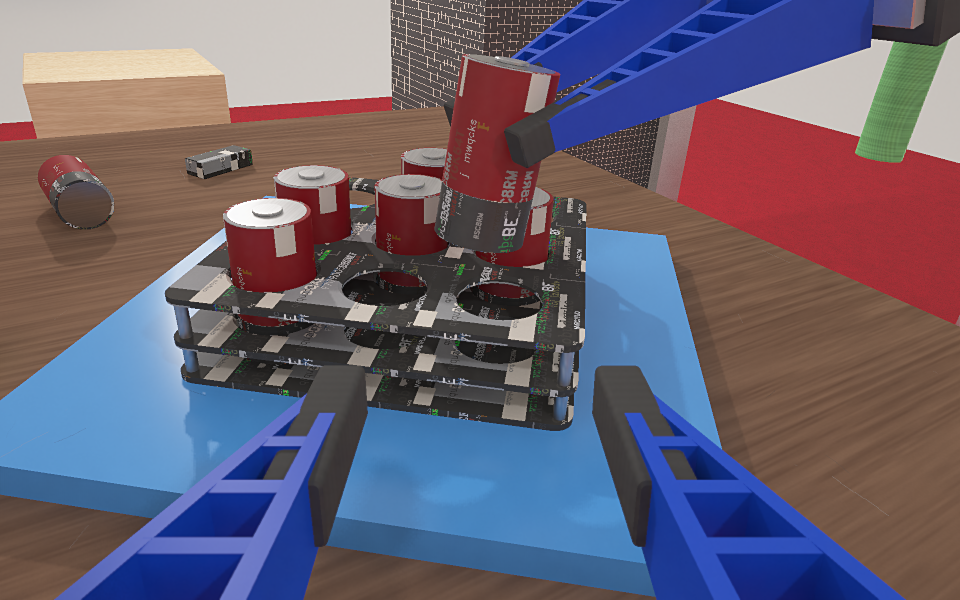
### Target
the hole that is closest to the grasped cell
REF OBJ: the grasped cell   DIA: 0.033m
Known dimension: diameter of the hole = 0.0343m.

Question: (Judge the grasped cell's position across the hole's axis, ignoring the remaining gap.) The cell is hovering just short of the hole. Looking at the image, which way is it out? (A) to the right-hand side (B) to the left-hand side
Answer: B

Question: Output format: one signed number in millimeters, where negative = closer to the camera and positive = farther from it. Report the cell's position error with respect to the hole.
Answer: -5.2

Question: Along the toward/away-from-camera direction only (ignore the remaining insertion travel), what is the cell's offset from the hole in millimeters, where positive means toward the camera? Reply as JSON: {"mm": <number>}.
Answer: {"mm": 5.2}

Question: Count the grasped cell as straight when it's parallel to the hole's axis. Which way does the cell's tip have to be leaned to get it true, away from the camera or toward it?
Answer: Away

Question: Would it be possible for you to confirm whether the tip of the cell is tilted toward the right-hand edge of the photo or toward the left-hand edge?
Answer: It is tilted toward the left-hand edge.

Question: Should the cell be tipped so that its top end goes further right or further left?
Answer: left
